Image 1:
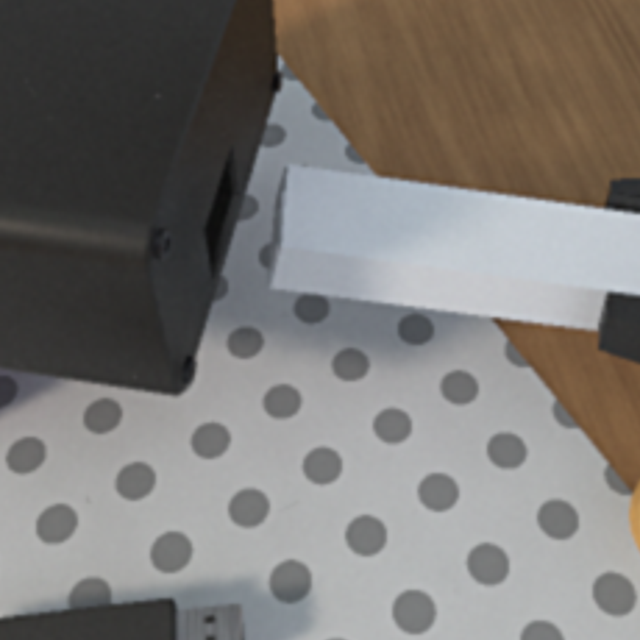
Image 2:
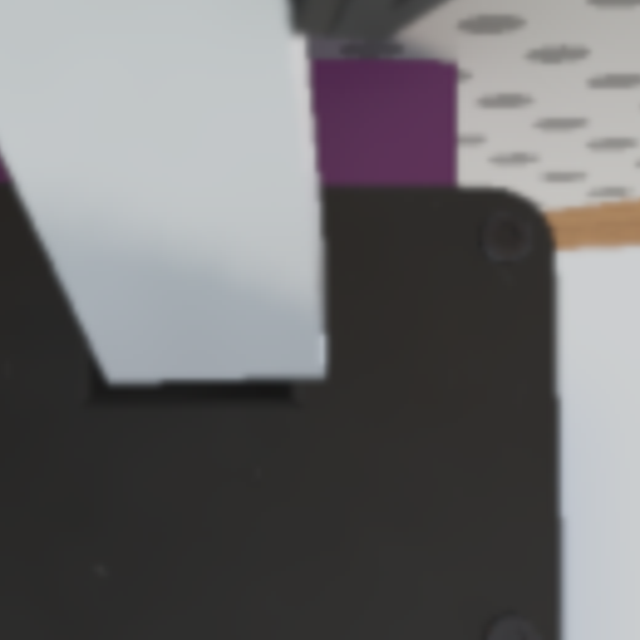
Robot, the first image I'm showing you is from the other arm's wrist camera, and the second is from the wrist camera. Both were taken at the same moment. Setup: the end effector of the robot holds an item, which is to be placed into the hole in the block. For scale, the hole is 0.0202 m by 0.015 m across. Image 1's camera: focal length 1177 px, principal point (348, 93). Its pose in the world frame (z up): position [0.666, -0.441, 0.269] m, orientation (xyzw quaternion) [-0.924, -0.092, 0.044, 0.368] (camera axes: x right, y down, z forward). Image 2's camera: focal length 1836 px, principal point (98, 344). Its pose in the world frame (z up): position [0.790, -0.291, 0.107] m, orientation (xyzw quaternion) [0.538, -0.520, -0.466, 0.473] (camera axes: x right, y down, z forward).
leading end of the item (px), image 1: (275, 225)
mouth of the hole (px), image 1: (222, 211)
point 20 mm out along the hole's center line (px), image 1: (320, 224)
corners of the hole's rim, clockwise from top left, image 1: (231, 149), (237, 195), (213, 274), (205, 229)
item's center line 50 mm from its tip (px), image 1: (519, 258)
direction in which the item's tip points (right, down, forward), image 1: [-0.98, -0.15, -0.12]
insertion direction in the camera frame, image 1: [-0.98, -0.12, 0.13]
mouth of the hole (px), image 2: (192, 321)
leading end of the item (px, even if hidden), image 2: (216, 306)
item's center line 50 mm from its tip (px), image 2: (152, 56)
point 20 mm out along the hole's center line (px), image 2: (204, 291)
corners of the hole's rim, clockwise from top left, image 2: (91, 245), (294, 247), (294, 397), (90, 395)
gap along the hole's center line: 11 mm
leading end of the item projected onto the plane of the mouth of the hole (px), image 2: (209, 322)
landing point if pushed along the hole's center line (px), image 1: (220, 217)

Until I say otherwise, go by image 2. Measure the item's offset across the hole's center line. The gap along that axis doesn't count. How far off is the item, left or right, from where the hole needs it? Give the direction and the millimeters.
2 mm right

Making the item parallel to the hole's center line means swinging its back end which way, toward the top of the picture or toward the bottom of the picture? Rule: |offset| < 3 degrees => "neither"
down

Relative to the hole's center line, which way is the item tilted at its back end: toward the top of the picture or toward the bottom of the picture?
up
